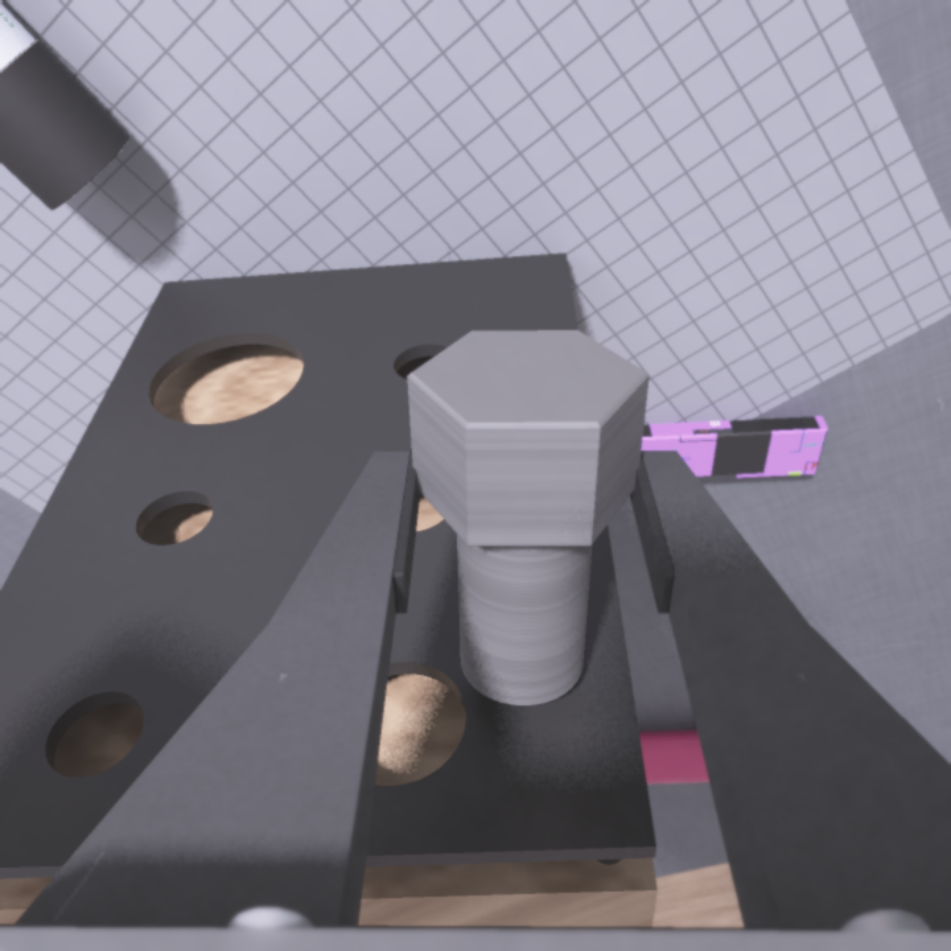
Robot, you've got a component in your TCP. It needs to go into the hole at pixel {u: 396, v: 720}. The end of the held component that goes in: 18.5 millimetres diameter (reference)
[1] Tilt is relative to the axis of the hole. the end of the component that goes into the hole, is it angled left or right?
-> left
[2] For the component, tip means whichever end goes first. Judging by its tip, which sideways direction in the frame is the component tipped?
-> Left
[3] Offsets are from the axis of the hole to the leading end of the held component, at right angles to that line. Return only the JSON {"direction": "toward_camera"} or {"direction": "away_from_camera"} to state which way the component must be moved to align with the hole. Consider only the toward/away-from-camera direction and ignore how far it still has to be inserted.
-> {"direction": "toward_camera"}
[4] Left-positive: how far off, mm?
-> -20.0 mm
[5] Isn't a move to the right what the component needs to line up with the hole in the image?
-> No
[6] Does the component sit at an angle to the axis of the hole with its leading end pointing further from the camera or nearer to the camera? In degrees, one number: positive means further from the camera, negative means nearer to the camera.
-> -8
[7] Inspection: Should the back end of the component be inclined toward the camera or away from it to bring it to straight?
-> The back end should be inclined 8° toward the camera.
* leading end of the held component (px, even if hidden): [521, 667]
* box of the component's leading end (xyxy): [474, 634, 568, 703]
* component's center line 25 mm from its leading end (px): [524, 537]
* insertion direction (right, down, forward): [0.08, 0.74, 0.67]
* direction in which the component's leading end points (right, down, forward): [0.01, 0.84, 0.55]
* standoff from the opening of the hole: 2.7 mm
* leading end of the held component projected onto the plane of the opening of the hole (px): [522, 678]
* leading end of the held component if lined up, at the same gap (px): [393, 710]
